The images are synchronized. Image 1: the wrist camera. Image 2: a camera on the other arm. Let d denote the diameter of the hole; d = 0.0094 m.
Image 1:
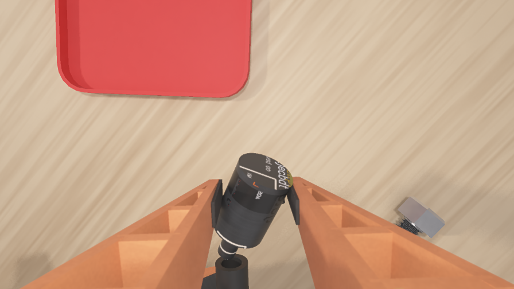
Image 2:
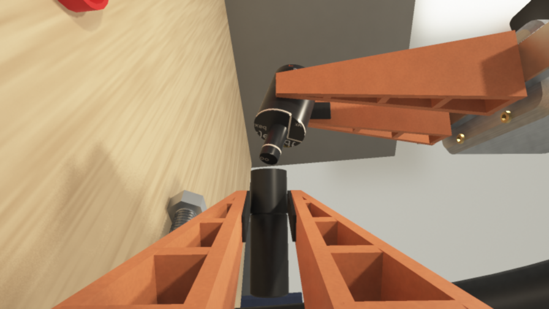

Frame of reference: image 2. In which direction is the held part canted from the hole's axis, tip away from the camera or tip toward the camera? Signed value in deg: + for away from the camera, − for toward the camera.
-24

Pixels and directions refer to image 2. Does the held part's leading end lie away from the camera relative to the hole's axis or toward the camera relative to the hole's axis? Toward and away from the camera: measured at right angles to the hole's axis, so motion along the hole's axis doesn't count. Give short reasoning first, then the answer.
Image 2: tip at [268, 158], hole at [268, 171]
Image 1: tip at [226, 252], hole at [231, 262]
Let g be the gap along the axis, d the offset away from image 2's camera, and s the offset to the right in image 2
s ≈ 0.0 mm
In image 2 it looks 5.1 mm out along the axis: 0.99 g - 0.17 d = 5.1
In image 1 it looks -2.3 mm across the axis (right is positive): 1.0 d - 0.09 s = -2.3
Solving: g = 4.8 mm, d = -2.3 mm
Answer: toward

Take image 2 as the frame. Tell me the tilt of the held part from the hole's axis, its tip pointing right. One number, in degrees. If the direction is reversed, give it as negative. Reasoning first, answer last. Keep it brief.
Tip at [268, 158]
30 mm back along its center line: [286, 108]
If it were straight, that would be at [268, 90]
The difference has a component of 19.5 px right
At about 2.26 px/mm, that's 19.5 / 2.26 = 8.6 mm
Its rear end leans asin(8.6 / 30) = 17° that way, so its tip points left
Answer: -17
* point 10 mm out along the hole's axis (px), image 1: [230, 241]
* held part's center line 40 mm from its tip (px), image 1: [259, 184]
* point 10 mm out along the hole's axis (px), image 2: [268, 147]
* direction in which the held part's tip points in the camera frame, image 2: [-0.27, 0.77, -0.58]
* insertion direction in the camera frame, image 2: [0.01, 0.98, -0.22]
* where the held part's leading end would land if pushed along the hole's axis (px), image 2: [268, 170]
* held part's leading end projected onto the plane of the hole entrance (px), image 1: [226, 262]
